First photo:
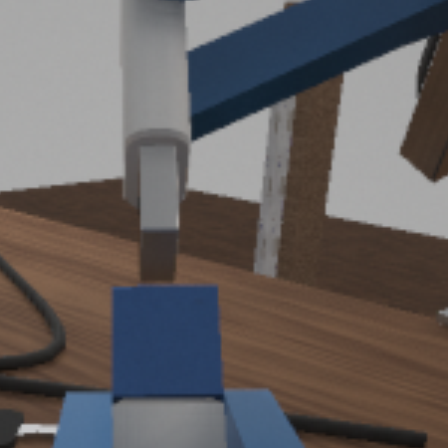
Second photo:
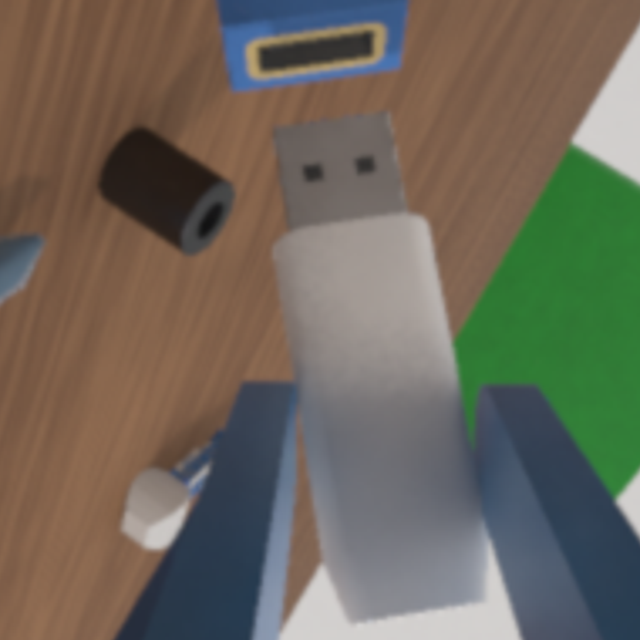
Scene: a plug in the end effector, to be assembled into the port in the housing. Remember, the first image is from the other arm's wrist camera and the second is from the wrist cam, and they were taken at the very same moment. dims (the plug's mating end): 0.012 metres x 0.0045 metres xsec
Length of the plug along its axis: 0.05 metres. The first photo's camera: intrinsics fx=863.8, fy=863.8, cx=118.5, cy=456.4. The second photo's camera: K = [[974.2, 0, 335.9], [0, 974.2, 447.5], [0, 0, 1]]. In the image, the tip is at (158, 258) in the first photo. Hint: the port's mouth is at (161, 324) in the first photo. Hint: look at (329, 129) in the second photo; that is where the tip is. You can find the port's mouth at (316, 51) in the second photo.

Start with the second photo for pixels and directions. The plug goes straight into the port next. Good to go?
Yes. It's lined up and straight, so push it straight in.
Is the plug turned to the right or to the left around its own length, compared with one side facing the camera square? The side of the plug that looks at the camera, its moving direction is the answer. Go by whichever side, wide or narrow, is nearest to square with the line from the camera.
Right
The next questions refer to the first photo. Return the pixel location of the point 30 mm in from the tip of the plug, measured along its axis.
(152, 61)
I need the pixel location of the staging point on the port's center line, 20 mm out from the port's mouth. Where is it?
(156, 181)
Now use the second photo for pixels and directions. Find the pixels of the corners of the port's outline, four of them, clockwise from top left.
(256, 45), (375, 29), (372, 57), (259, 73)
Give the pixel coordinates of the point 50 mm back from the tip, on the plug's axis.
(416, 611)
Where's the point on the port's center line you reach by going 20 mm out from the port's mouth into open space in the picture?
(347, 227)
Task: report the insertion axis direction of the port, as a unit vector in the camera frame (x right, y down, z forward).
[-0.16, -0.97, 0.19]
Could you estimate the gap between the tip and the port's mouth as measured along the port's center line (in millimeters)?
9.0 mm
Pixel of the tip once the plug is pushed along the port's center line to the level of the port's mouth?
(316, 51)
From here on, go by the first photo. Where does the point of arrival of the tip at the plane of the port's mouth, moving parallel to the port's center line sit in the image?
(160, 324)
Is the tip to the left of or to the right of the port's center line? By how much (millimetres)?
Left, 0.1 mm
